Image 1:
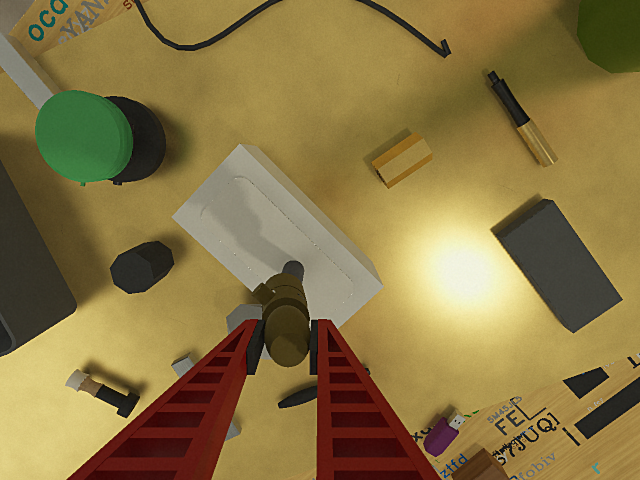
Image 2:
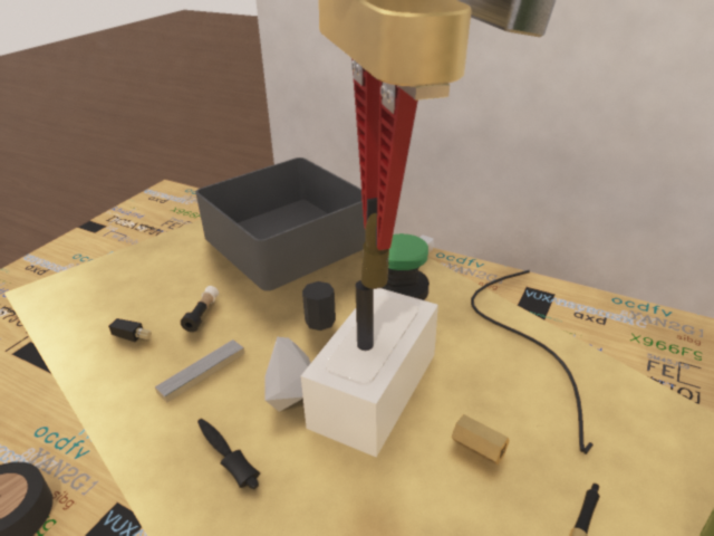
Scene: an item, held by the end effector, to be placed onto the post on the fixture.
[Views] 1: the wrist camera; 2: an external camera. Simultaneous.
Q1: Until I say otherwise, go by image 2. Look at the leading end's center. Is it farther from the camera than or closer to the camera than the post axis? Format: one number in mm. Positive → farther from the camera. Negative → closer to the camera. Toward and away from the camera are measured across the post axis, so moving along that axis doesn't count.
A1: 2.5
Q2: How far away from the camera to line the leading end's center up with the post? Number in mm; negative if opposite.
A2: -2.5
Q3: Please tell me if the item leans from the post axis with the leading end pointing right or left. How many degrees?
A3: Left, 2.9°
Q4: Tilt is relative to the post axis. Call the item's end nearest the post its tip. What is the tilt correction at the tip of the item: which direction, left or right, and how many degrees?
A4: Right, 2.9°
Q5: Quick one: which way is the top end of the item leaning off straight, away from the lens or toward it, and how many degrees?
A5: Toward the lens, 7.2°
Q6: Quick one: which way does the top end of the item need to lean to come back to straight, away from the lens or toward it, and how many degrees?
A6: Away from the lens, 7.2°
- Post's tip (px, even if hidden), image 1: (284, 306)
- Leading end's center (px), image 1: (283, 292)
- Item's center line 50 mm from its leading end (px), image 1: (288, 345)
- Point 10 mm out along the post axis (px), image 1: (282, 315)
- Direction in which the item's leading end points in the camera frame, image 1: [-0.13, -0.20, 0.97]
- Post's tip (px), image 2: (364, 285)
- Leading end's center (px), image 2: (374, 280)
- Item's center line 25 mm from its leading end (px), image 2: (375, 252)
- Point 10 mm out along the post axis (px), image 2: (364, 273)
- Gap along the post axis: 2.2 mm
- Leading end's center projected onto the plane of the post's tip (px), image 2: (374, 282)
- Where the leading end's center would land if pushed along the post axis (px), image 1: (283, 290)
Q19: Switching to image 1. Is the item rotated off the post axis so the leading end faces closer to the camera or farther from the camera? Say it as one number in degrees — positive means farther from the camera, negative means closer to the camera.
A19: 2.5
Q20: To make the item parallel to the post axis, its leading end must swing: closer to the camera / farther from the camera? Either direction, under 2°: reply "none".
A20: Closer
